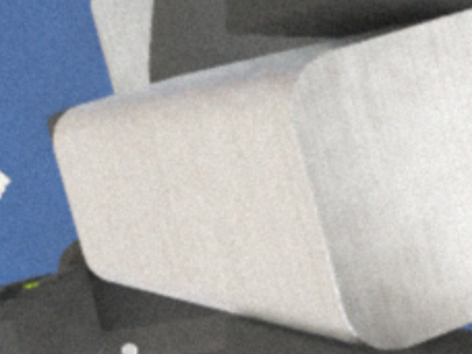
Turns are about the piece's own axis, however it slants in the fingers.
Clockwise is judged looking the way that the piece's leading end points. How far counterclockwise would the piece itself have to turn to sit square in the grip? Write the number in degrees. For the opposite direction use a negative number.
-16.6
